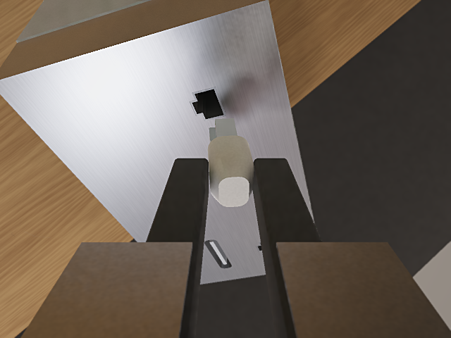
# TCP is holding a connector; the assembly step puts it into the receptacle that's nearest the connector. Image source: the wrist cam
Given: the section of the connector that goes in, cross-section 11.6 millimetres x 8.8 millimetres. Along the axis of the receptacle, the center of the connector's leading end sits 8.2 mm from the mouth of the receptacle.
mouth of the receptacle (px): (209, 104)
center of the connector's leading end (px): (224, 132)
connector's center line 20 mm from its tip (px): (229, 166)
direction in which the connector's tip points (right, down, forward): [-0.09, -0.62, 0.78]
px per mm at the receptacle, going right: 2.8
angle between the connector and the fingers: 16.5°
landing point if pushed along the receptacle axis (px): (224, 117)
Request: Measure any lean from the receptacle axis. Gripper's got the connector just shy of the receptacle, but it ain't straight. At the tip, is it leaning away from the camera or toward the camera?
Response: Away
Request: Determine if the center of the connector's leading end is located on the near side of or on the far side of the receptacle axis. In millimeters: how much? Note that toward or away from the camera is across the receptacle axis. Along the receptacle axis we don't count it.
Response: 6 mm to the far side
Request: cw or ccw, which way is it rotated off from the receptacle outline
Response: cw
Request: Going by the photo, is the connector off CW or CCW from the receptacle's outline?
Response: It's off 16.4° CW.
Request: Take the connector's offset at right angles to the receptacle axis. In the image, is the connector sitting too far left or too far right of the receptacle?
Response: Right
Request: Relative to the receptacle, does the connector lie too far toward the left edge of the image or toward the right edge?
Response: It lies too far toward the right edge.
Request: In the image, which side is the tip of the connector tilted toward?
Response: Left
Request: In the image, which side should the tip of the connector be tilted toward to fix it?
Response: Right
